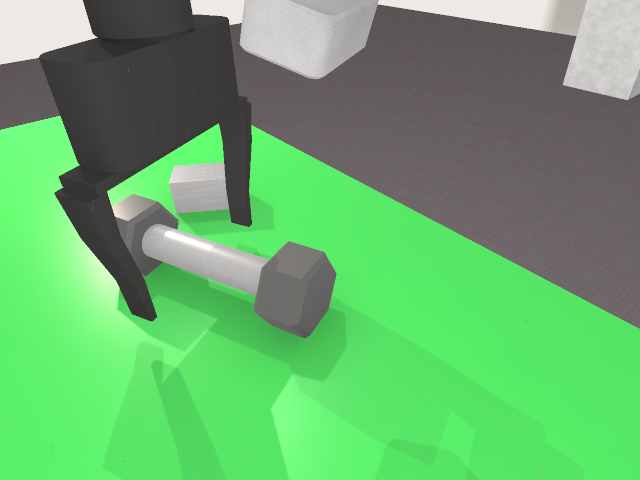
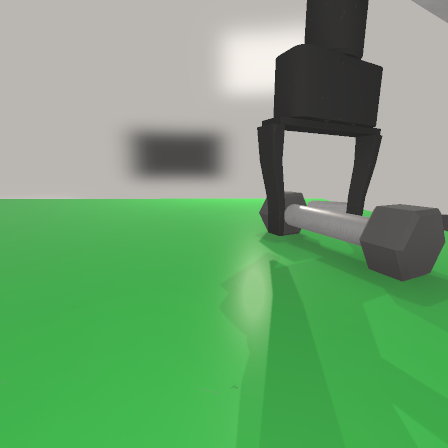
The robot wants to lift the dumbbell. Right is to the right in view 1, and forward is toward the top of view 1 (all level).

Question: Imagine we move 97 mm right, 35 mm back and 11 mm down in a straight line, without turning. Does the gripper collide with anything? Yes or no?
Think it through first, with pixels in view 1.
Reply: Path of the gripper's tip: (199, 263) to (343, 309)
Height above the table: 17 mm to 6 mm
Nothing is in the way.
Answer: No
